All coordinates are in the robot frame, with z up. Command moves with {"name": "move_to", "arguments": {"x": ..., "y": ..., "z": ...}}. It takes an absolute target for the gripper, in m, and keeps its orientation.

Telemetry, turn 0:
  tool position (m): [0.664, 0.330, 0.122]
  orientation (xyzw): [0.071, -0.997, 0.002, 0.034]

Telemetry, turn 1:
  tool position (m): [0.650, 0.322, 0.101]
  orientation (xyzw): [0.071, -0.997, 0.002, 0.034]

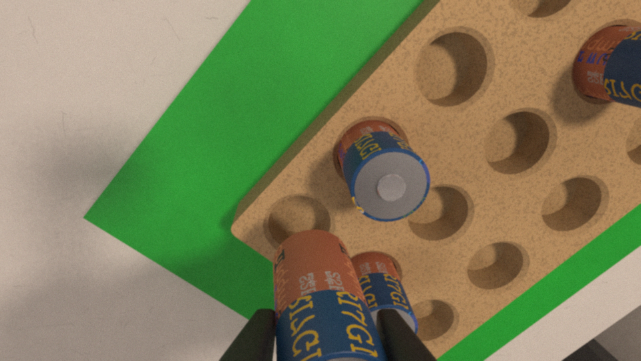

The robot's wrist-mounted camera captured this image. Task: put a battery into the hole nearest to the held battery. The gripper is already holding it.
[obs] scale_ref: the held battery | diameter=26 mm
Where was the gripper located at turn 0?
[0.664, 0.330, 0.122]
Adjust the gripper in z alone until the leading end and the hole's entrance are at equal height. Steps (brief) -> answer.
Now at [0.650, 0.322, 0.101]
Move by [0.000, 0.000, -0.033]
x: 0.650 + 0.000 = 0.650
y: 0.322 + 0.000 = 0.322
z: 0.101 - 0.033 = 0.068
=> {"name": "move_to", "arguments": {"x": 0.650, "y": 0.322, "z": 0.068}}
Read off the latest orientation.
[0.071, -0.997, 0.002, 0.034]
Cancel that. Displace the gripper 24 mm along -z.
{"name": "move_to", "arguments": {"x": 0.650, "y": 0.322, "z": 0.077}}
